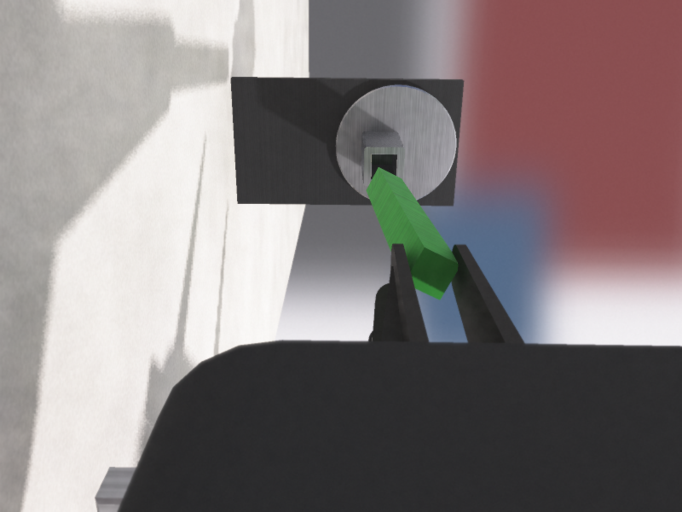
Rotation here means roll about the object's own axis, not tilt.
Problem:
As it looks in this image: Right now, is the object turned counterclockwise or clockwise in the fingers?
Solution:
Clockwise
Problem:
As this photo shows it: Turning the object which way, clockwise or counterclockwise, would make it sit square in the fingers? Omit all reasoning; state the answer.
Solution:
Counterclockwise
